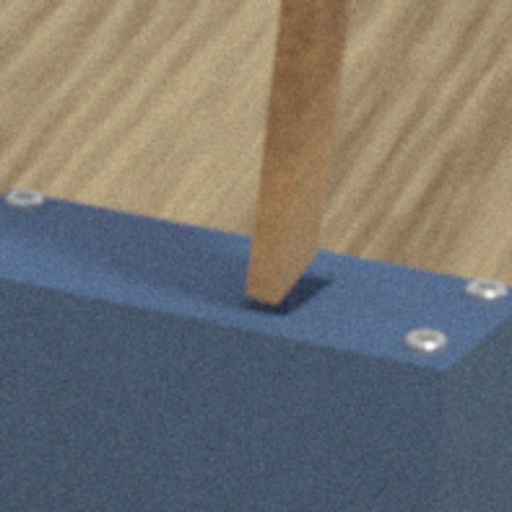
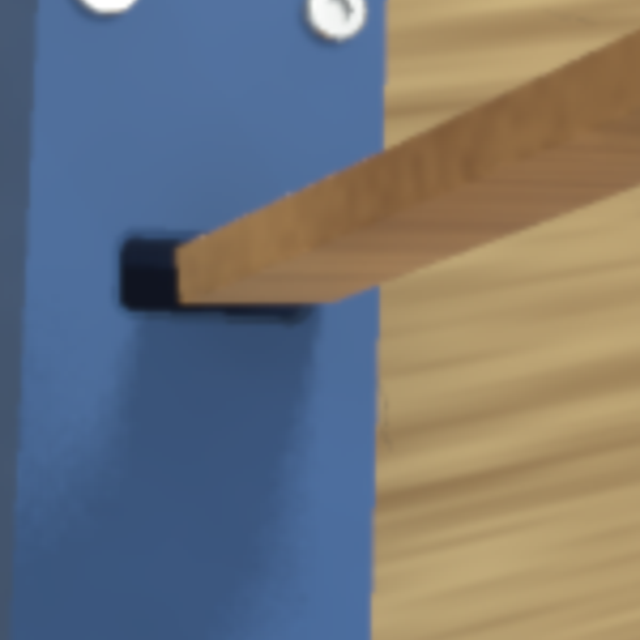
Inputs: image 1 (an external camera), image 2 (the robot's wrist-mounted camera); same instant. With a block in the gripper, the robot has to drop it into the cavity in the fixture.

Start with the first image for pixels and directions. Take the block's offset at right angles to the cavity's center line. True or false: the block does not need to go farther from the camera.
False

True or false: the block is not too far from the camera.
True

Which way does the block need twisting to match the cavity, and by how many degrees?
Clockwise, 4°

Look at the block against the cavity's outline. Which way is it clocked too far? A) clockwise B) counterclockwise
B

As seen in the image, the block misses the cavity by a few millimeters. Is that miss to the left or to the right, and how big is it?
To the left, 1.1 mm

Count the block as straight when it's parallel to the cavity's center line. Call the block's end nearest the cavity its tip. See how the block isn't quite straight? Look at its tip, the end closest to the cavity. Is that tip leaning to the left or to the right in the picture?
Left

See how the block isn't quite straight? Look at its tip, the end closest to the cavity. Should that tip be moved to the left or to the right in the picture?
Right

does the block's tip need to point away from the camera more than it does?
no

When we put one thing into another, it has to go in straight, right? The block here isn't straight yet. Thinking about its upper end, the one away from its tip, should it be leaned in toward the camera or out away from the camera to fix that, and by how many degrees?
Out away from the camera, 11 degrees.

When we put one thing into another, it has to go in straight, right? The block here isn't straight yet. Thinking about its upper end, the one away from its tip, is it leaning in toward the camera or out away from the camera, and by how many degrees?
In toward the camera, 11 degrees.
